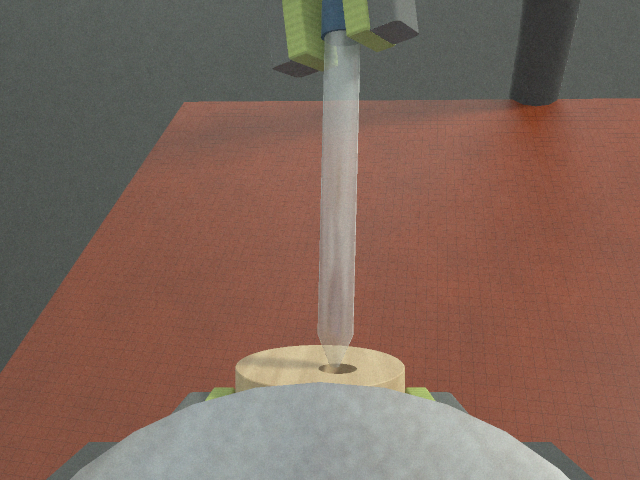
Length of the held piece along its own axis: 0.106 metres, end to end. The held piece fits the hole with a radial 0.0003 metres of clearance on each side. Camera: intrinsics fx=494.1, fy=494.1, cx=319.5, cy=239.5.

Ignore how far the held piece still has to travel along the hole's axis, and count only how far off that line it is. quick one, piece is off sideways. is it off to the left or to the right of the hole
to the left

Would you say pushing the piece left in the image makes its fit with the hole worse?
Yes

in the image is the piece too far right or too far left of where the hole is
too far left
